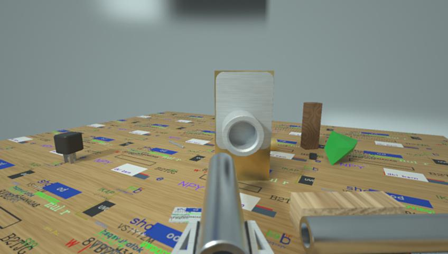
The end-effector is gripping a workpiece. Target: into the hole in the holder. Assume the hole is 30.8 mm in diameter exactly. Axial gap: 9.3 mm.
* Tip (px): (221, 165)
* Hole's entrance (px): (243, 136)
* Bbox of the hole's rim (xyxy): [228, 122, 257, 150]
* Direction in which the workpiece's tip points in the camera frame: [0.00, -0.21, 0.98]
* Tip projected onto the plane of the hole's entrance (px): (221, 162)

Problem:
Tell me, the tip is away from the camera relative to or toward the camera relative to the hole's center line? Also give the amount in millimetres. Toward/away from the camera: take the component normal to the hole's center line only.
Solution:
Away, 25 mm

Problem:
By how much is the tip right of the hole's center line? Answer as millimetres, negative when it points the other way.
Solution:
-27

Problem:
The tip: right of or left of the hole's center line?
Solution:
Left

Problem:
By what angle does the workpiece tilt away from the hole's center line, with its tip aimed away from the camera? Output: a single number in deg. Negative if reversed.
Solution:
0
